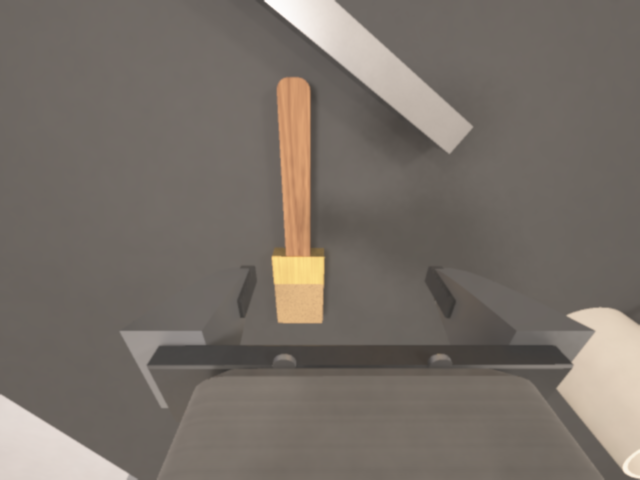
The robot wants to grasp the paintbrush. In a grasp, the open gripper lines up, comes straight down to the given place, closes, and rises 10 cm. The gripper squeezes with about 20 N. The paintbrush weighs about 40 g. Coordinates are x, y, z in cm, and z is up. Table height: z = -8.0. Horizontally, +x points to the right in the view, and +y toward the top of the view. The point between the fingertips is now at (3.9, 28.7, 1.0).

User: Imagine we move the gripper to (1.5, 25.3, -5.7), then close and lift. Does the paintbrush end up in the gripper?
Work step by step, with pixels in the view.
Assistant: Open fingertips: (248, 254) and (346, 254)
Their height above the table: 2.3 cm
Way in: clear.
Between the pads: nothing. They close 1.1 cm short of it.
Answer: No

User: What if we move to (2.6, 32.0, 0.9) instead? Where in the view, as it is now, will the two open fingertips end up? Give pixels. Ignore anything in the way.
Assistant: (209, 194) and (408, 195)

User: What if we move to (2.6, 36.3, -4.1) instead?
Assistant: (229, 60) and (388, 62)

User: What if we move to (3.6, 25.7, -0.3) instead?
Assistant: (263, 305) and (399, 305)

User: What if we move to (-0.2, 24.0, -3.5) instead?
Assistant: (217, 289) and (323, 289)

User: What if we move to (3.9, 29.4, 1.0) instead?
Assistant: (254, 258) and (428, 258)

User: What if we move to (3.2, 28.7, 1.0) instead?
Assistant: (240, 273) and (410, 273)

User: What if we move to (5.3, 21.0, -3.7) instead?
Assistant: (303, 319) and (399, 320)

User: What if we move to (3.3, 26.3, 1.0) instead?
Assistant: (249, 317) and (401, 317)
